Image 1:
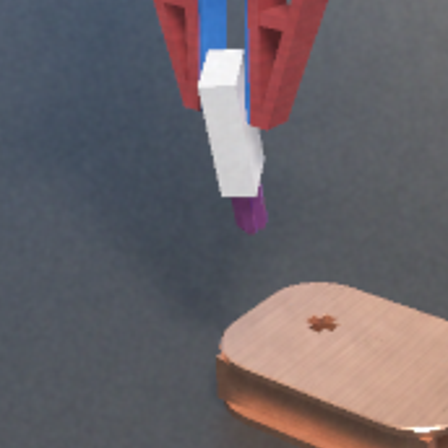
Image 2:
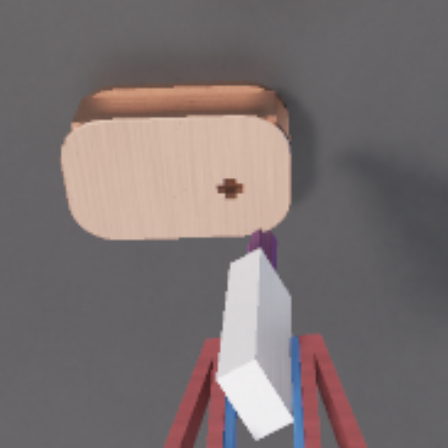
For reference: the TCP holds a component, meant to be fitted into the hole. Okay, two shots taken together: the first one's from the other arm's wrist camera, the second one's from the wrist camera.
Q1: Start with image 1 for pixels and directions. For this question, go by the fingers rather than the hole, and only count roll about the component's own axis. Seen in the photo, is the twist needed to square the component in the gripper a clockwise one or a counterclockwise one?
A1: It's a clockwise twist.

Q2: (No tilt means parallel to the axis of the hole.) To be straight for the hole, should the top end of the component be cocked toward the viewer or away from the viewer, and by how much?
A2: Away from the viewer, 12°

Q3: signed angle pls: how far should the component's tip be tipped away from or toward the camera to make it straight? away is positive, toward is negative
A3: -12°

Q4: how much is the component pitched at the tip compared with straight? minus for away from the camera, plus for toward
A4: -12°

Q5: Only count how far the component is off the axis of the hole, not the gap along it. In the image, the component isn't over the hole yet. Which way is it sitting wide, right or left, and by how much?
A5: Left, 13.6 mm

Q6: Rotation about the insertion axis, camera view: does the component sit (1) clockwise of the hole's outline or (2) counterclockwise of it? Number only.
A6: 2

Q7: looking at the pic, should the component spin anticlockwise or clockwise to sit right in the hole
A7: clockwise

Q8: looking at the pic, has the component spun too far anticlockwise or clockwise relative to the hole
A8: anticlockwise

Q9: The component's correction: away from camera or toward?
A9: Away from the camera.

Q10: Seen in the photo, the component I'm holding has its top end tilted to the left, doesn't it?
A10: Yes

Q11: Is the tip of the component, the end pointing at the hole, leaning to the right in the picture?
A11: Yes
